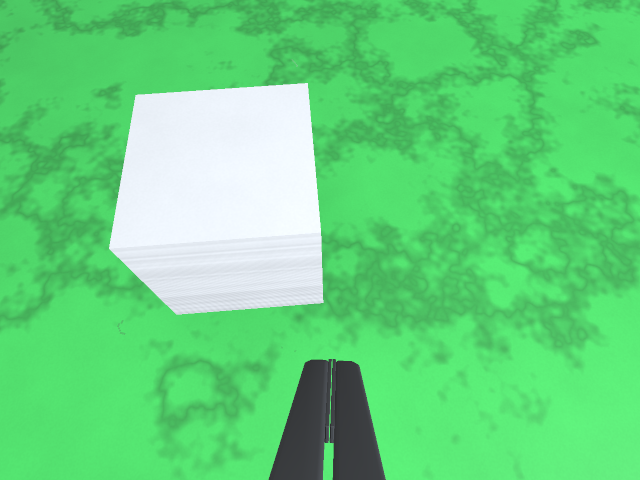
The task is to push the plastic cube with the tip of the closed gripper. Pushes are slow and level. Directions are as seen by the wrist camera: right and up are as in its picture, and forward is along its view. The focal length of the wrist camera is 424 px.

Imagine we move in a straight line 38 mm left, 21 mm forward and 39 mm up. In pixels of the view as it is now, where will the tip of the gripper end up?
[209, 226]

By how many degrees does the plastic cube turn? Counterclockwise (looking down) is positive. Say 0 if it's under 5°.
-13

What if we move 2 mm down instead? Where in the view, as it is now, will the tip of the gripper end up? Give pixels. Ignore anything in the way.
[331, 372]

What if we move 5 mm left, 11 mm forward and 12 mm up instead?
[314, 316]

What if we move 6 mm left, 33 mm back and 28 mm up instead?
[306, 273]
